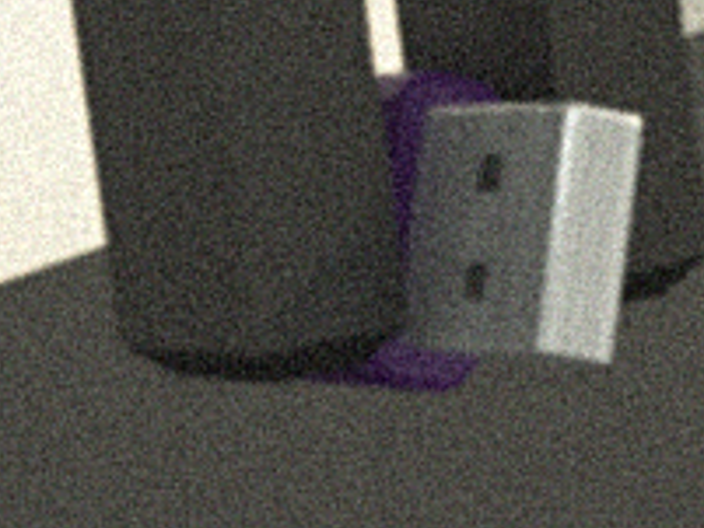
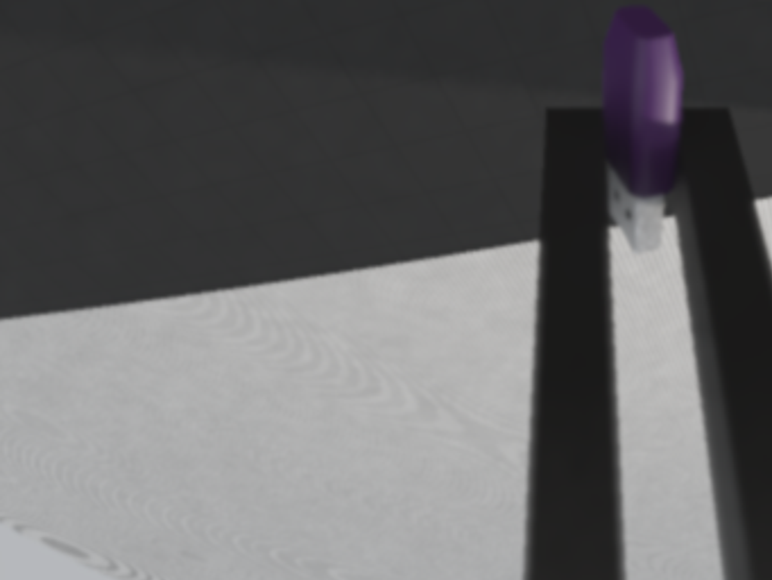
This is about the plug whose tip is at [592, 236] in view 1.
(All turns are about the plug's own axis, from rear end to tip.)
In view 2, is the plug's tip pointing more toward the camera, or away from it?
Away
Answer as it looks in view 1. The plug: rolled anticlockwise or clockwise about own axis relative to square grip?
Clockwise
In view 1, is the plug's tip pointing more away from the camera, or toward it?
Toward
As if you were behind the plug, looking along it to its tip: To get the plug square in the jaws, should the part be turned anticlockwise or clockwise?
Clockwise
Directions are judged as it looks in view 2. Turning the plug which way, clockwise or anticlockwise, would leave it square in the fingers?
Clockwise
